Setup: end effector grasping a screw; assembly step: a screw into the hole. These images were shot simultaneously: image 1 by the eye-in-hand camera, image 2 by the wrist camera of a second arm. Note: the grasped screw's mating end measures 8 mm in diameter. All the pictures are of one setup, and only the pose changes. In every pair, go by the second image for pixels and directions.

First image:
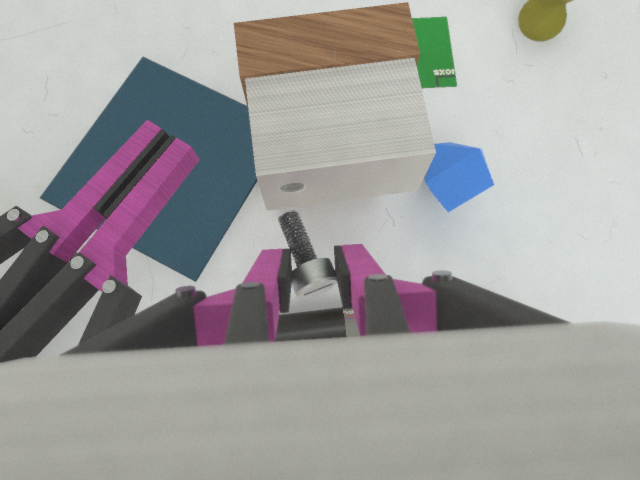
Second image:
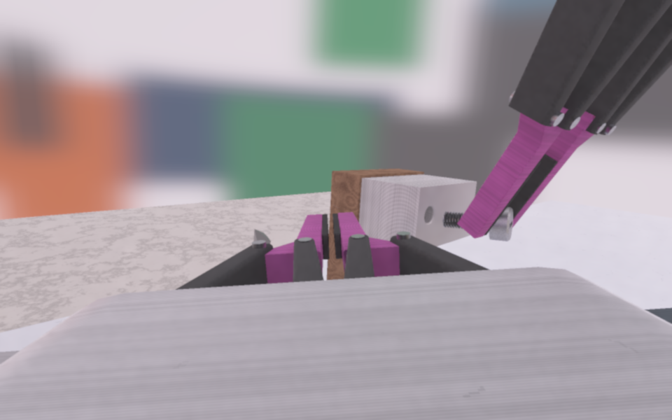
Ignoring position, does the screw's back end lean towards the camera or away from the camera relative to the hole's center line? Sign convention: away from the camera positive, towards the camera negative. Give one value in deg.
12
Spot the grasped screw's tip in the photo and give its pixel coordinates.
[444, 219]

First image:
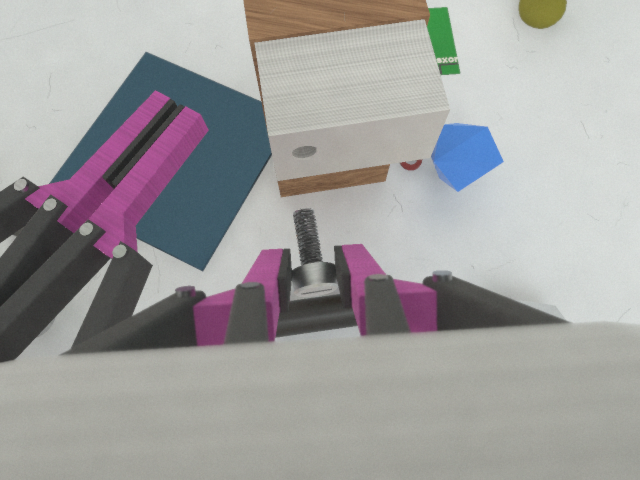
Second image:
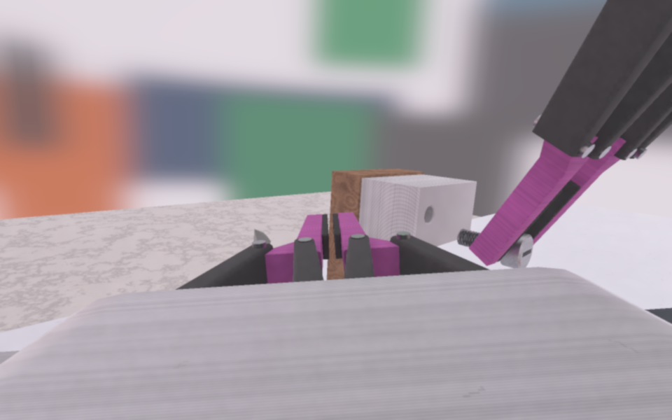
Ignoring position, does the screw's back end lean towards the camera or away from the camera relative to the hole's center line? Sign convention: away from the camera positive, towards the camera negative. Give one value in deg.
0
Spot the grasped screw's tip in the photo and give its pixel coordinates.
[460, 236]

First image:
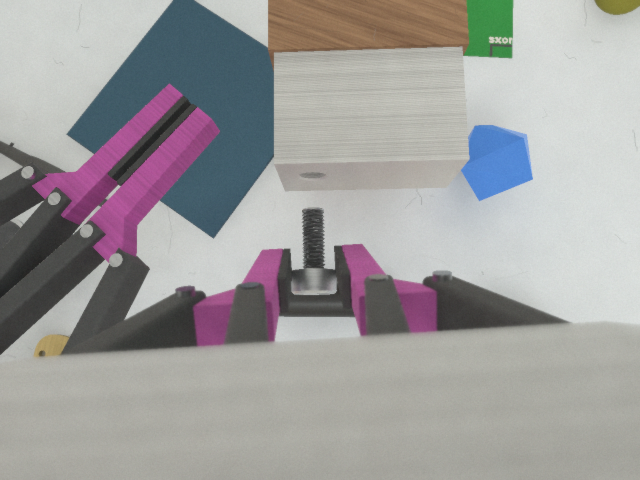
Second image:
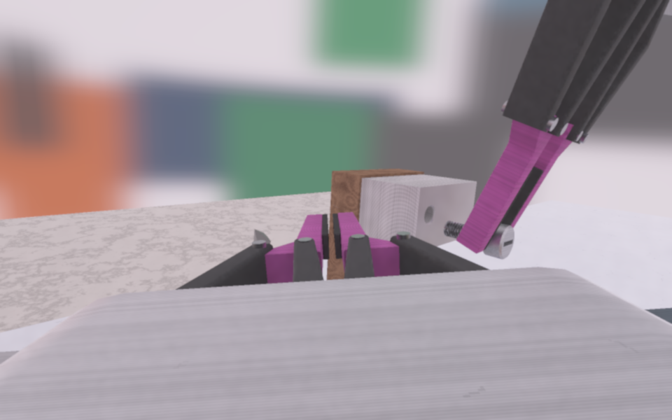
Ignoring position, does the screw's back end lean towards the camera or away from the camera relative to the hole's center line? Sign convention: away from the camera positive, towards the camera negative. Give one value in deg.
0
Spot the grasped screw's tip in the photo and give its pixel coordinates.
[447, 228]

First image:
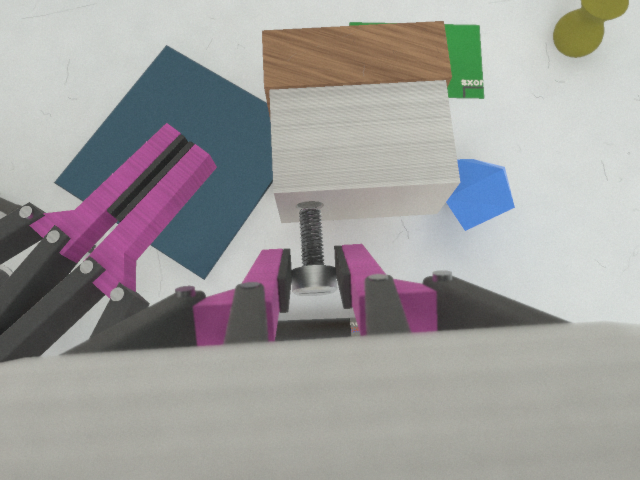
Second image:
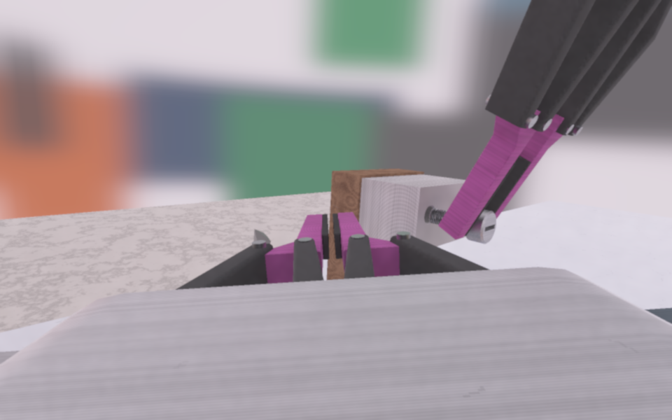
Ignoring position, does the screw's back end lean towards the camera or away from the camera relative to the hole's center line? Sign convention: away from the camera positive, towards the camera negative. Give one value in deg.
0
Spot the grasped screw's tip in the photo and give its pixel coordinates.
[432, 215]

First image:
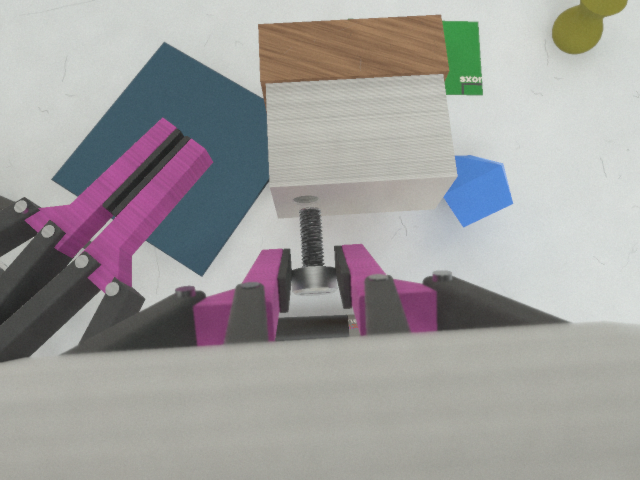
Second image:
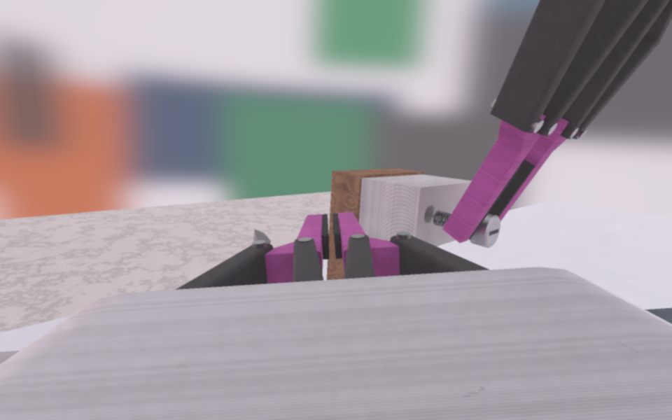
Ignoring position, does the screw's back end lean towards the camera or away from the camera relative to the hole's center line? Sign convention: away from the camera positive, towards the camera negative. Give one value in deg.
0
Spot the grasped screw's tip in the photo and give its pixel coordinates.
[436, 217]
